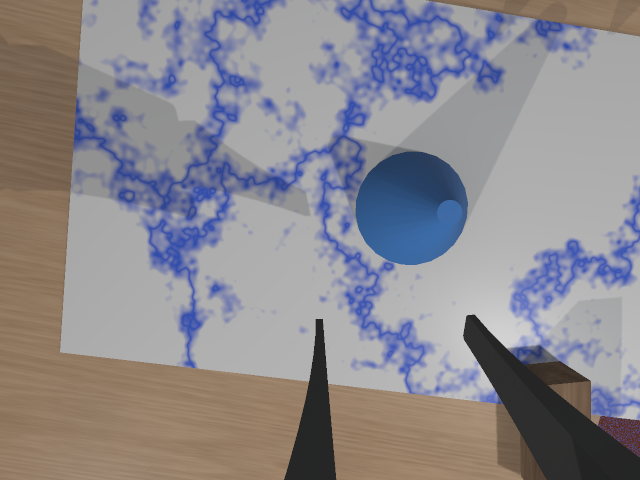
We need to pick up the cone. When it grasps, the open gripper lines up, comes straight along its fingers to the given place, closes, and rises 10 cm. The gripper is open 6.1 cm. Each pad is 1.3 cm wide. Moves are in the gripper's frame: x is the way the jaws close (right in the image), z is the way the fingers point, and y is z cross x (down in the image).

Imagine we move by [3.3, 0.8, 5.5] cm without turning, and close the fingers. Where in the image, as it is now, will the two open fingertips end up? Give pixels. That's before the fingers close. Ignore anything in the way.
[376, 282] and [480, 280]

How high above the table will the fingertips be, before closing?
3.2 cm

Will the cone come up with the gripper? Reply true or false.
false

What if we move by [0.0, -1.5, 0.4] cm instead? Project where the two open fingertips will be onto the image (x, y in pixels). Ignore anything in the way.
[322, 293] and [465, 290]

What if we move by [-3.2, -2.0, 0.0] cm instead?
[241, 289] and [392, 285]

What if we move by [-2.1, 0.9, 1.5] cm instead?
[276, 329] and [405, 325]

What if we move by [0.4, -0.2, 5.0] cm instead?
[326, 272] and [435, 269]

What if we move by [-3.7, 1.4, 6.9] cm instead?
[257, 284] and [356, 281]

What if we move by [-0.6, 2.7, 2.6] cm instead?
[309, 344] and [426, 341]

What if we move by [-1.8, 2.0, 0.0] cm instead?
[283, 369] and [419, 365]

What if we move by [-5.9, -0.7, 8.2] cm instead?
[222, 244] and [320, 242]
